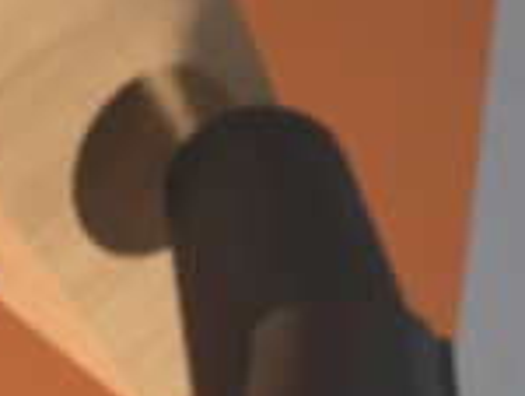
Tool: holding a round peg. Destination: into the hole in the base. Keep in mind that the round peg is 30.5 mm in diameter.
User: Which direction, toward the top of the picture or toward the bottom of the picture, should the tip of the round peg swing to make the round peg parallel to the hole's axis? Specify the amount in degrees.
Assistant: 23° down

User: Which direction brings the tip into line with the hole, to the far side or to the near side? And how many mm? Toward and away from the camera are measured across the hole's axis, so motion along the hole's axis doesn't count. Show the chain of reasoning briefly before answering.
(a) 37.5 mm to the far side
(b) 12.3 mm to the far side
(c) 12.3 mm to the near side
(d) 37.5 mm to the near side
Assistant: Tip at (255, 182), hole at (159, 163)
Gap along the axis ≈ 9.1 mm
Pushed straight in, it lands at (220, 163)
Its miss has a component of 53.5 px to the far side
Scale that way ≈ 4.34 px/mm
Offset = 53.5 / 4.34 = 12.3 mm
Answer: c

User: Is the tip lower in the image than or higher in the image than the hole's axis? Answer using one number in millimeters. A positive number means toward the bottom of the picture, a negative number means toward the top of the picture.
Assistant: -4.6

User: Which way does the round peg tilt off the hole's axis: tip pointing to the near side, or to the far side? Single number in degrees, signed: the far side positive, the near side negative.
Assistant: +24
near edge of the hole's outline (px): (87, 127)
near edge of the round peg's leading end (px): (197, 135)
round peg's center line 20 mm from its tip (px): (274, 250)
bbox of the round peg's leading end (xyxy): [174, 110, 335, 248]
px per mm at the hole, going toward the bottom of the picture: 6.2
